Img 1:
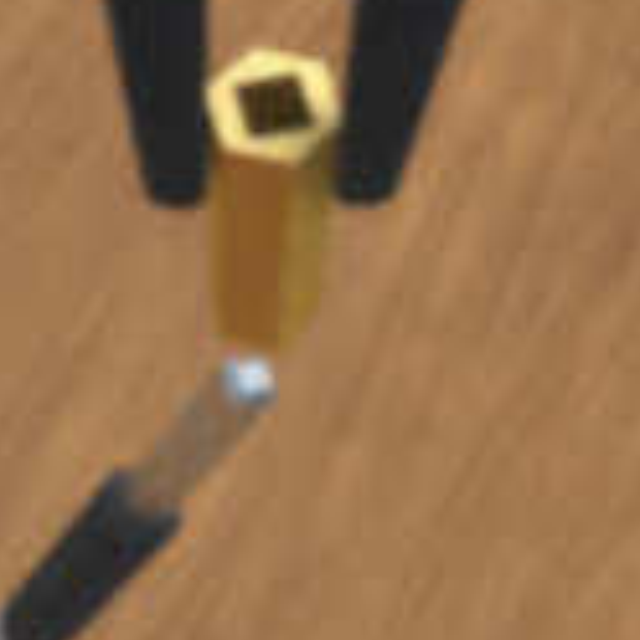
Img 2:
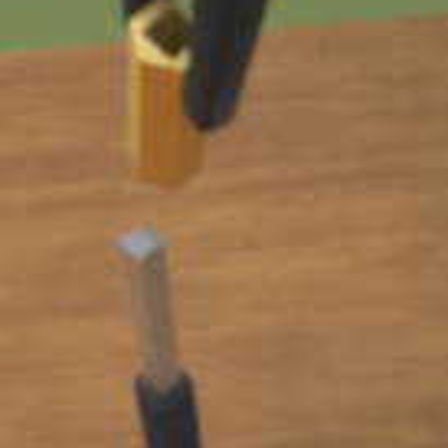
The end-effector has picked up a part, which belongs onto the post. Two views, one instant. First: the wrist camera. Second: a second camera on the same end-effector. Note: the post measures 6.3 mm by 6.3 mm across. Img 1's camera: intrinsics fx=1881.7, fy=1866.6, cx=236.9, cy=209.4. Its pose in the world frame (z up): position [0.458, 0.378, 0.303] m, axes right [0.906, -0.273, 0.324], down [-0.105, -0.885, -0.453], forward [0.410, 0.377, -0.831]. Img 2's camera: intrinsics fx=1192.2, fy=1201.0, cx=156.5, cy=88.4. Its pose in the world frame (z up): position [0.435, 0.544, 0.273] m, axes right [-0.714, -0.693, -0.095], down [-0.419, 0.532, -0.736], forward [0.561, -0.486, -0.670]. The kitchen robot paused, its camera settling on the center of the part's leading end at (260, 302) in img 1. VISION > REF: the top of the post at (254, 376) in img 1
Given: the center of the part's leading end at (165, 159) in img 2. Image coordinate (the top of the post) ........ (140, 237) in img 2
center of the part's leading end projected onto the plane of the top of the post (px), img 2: (178, 259)
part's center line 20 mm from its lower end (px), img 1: (267, 211)
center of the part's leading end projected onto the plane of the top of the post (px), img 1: (187, 392)
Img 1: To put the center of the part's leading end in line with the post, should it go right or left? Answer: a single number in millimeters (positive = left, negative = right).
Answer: -8.8
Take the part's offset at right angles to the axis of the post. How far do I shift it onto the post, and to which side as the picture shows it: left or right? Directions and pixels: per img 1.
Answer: 8.8 mm to the right
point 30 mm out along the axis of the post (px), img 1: (342, 276)
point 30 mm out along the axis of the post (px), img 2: (123, 126)
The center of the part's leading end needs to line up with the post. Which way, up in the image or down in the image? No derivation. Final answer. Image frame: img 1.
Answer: up
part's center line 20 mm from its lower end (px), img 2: (168, 101)
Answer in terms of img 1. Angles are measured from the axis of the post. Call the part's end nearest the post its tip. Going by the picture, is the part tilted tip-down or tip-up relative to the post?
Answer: tip-down
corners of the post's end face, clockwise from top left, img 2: (122, 237), (142, 222), (159, 237), (138, 251)
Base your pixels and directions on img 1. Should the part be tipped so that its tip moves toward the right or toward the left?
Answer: Its tip should move toward the left.
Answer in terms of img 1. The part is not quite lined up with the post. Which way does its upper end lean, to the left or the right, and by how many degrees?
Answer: To the left, 17.7°
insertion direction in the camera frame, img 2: [0.09, 0.74, 0.67]
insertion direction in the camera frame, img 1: [-0.32, 0.45, 0.83]
